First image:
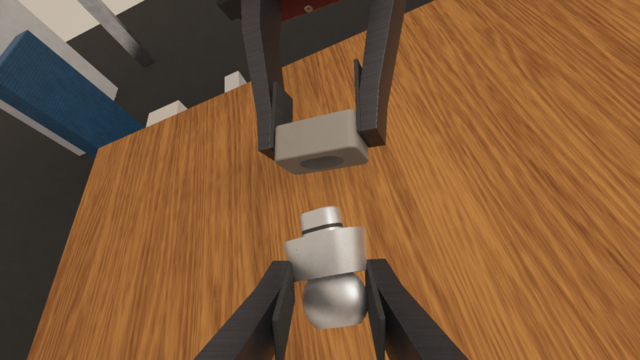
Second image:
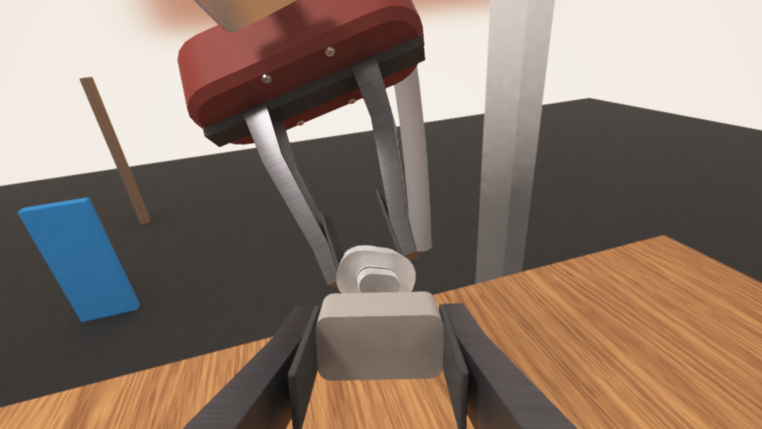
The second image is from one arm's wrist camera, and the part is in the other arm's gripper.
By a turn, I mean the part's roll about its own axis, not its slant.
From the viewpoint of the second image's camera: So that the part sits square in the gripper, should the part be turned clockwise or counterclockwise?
Counterclockwise
